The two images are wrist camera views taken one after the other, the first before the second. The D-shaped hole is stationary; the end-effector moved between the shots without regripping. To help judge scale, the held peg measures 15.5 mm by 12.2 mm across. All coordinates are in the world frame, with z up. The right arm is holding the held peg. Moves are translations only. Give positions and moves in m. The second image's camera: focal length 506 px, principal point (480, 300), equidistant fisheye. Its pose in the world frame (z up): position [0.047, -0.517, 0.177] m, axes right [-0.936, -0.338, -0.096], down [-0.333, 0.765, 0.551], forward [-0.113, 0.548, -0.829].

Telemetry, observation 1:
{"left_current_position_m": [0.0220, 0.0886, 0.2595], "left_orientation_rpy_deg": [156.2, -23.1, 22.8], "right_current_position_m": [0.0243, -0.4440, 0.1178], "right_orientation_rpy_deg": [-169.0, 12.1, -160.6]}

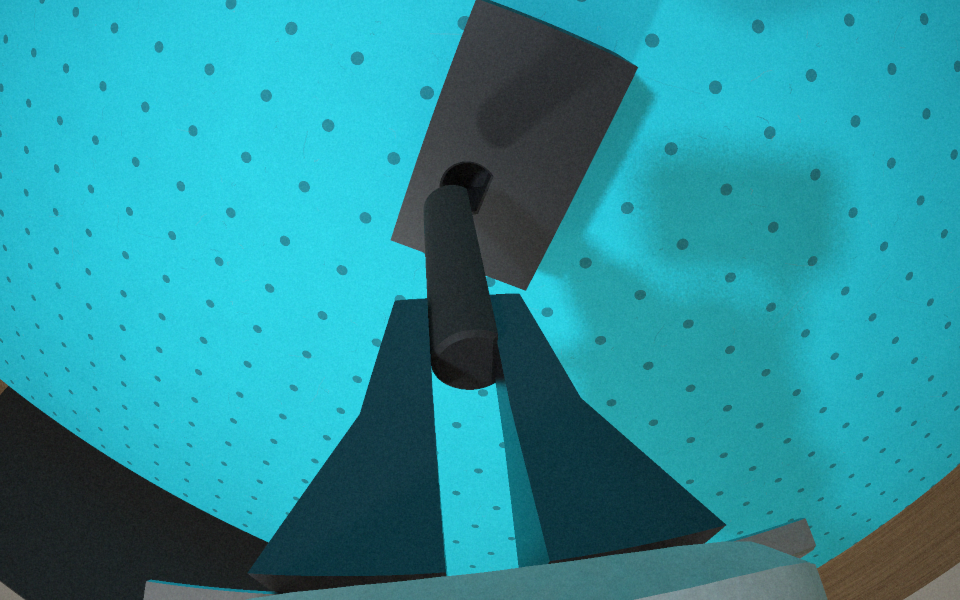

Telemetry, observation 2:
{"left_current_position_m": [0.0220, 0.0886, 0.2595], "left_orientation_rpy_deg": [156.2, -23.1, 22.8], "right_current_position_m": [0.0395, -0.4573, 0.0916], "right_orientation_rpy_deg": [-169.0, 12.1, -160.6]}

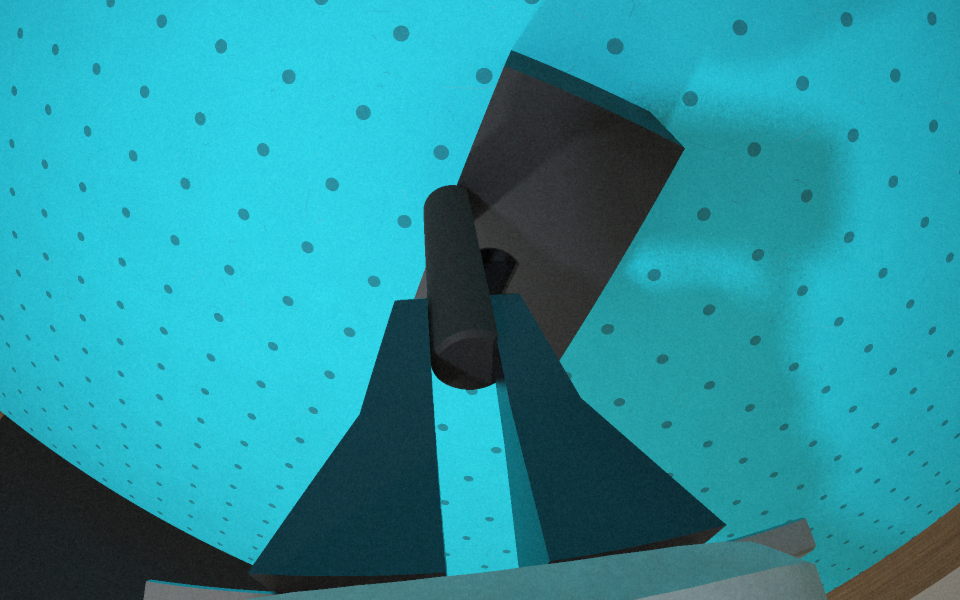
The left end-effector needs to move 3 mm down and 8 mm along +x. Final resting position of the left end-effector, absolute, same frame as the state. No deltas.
[0.0300, 0.0886, 0.2565]
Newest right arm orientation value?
[-169.0, 12.1, -160.6]
